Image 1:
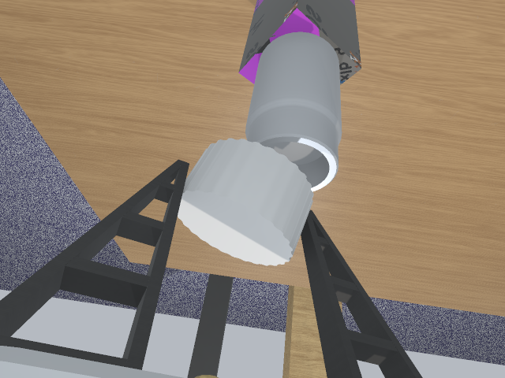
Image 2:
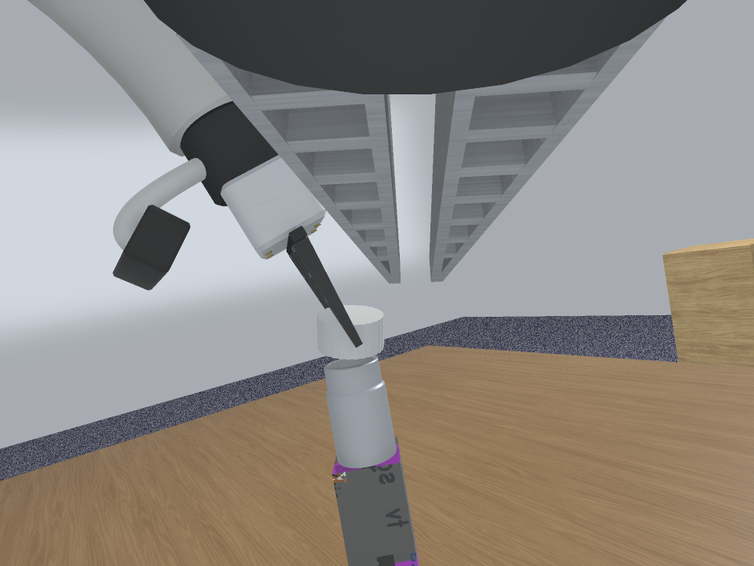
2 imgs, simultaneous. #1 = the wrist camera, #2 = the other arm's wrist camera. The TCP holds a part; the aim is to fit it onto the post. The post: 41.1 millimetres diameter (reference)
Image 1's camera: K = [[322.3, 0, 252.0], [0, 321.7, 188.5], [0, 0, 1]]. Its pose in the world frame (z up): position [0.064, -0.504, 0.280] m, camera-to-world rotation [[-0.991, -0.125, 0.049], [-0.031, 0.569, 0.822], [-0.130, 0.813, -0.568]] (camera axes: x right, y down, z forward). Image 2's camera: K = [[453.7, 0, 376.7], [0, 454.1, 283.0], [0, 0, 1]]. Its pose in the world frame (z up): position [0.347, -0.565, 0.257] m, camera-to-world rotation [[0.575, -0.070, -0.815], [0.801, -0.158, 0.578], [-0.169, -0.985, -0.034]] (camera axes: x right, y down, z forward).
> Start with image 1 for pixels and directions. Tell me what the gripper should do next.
Swing the part's tail end 15° to the right, pivoting on its leading end. Move the part 13.2 mm to the right and 5.9 mm away from the viewer. Then push it straight on.
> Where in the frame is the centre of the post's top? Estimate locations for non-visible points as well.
x=289, y=168
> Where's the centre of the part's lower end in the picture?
x=256, y=182
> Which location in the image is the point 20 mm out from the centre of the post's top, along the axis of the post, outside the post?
x=286, y=207
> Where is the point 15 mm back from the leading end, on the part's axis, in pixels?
x=240, y=212
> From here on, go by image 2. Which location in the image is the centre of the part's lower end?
x=350, y=346
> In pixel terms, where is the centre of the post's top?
x=350, y=361
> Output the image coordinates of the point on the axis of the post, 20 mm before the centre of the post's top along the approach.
x=346, y=335
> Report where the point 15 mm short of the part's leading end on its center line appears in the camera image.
x=350, y=326
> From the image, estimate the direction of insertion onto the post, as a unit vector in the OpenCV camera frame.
[0.17, 0.98, 0.03]
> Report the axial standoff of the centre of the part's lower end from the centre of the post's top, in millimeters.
13.6
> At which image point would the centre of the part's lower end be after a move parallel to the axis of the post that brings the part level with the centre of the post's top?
x=354, y=365
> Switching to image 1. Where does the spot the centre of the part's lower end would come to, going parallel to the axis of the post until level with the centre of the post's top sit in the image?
x=260, y=156
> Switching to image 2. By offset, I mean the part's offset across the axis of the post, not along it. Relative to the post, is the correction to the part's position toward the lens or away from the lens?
Away from the lens
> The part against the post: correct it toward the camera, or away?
away
